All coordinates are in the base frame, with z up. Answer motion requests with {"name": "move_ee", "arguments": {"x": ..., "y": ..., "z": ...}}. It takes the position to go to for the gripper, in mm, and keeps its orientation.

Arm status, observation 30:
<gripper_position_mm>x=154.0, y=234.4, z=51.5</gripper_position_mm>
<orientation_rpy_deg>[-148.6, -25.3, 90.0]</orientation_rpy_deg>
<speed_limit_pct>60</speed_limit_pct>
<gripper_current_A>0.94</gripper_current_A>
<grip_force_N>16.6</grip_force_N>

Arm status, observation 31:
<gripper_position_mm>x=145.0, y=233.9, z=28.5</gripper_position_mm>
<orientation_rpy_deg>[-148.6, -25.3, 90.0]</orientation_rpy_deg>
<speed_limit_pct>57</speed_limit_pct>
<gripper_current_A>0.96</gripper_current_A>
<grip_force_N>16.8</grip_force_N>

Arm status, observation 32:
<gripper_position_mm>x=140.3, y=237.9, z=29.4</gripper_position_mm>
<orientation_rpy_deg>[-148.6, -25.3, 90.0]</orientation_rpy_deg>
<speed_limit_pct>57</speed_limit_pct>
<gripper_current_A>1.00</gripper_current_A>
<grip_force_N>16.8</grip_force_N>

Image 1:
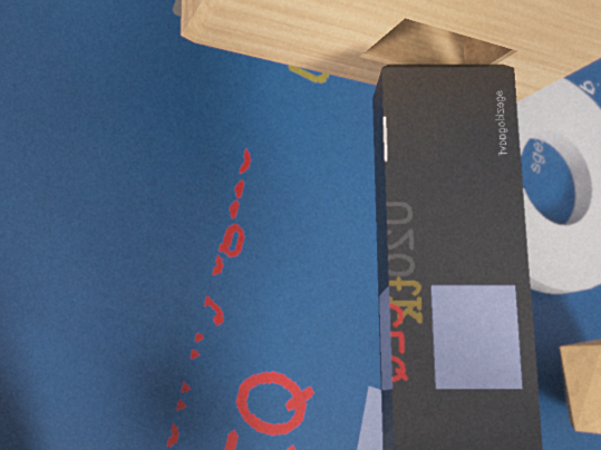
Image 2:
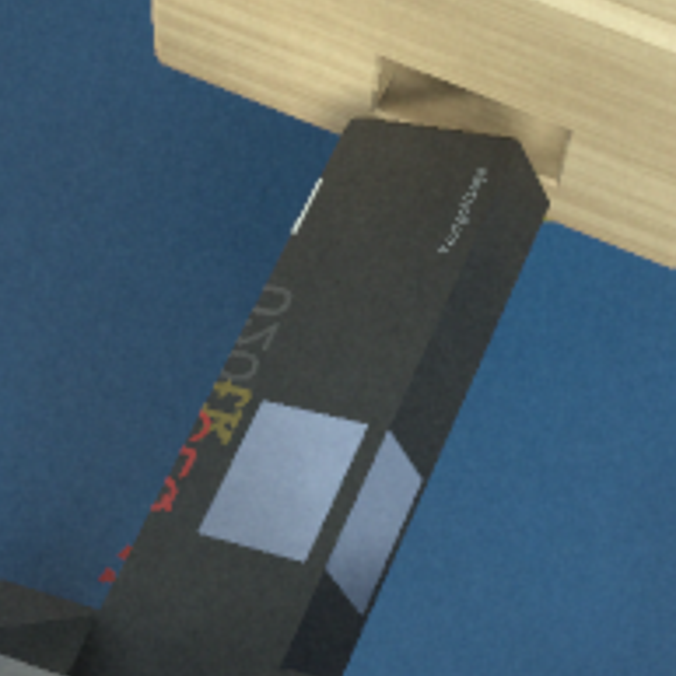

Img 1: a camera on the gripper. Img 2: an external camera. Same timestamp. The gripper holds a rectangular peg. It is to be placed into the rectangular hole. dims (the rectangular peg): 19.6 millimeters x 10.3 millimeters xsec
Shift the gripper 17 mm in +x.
{"name": "move_ee", "arguments": {"x": 157.3, "y": 237.9, "z": 29.4}}
